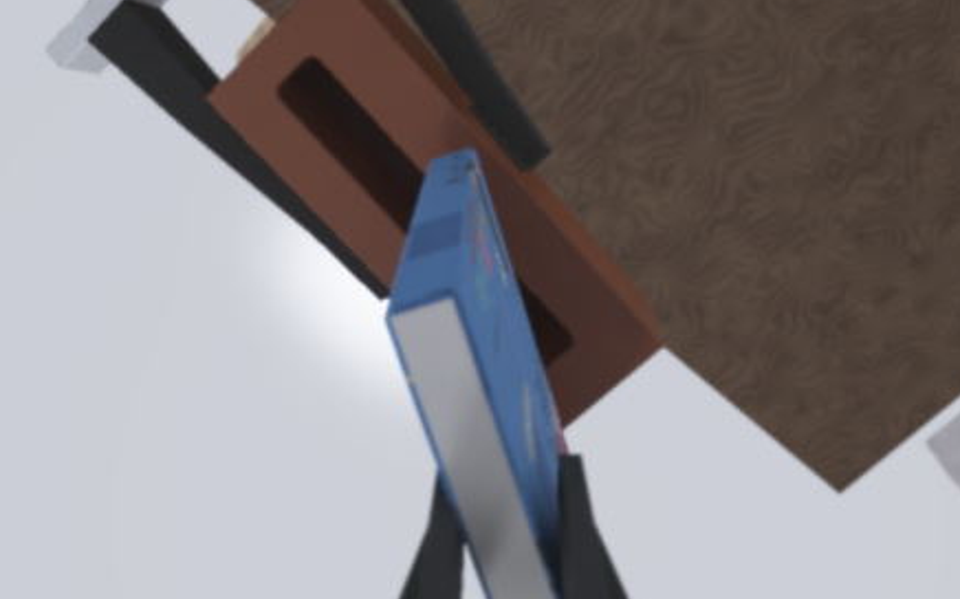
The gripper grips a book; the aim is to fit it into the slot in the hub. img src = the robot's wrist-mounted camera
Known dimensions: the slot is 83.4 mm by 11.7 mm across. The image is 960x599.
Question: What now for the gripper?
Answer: Turn the book 24.9° anticlockwise, as seen from its rear end. Shift the book 16.5 mm to the left and 24.0 mm toward the top of the picture. Then slide it straight in.
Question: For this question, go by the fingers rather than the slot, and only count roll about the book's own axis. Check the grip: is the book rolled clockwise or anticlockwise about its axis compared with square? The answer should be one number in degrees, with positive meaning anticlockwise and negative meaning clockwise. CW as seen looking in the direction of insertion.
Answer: 16.2
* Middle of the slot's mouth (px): (431, 222)
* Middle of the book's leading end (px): (508, 334)
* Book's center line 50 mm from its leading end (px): (510, 415)
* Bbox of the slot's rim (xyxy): [272, 51, 576, 374]
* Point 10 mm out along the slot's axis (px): (429, 233)
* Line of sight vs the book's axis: 17.3°
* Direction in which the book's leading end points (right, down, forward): [-0.02, -0.44, 0.90]
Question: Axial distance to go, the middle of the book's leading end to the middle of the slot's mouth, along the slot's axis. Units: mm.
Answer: Unclear when looking along the axis: roughly 0 to 21 mm. A look from the side would settle it.
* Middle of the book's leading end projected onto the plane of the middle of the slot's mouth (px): (508, 328)
